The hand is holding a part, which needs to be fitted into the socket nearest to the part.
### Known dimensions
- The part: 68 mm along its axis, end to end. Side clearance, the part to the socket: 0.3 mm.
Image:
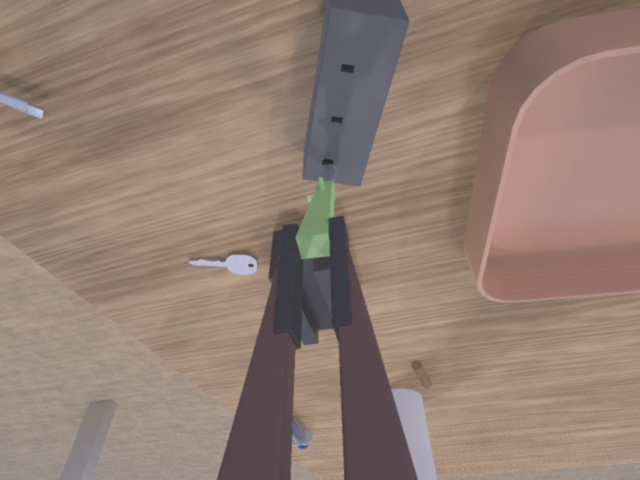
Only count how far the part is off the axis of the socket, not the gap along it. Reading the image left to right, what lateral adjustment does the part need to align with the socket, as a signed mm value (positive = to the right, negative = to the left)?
-1 mm

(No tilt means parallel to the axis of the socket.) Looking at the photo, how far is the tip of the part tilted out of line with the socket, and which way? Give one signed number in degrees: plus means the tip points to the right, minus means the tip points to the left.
5°

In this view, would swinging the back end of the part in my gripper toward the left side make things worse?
Yes

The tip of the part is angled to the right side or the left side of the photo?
It is angled to the right side.

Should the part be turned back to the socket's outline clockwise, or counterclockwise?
clockwise

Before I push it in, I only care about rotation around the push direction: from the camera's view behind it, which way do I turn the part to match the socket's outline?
Clockwise

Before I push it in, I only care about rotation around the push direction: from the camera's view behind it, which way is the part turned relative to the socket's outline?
Counterclockwise

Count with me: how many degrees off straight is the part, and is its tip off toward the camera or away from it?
15 degrees, away from the camera.

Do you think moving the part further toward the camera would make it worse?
No

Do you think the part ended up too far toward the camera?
No

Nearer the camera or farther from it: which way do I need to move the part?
Nearer the camera.
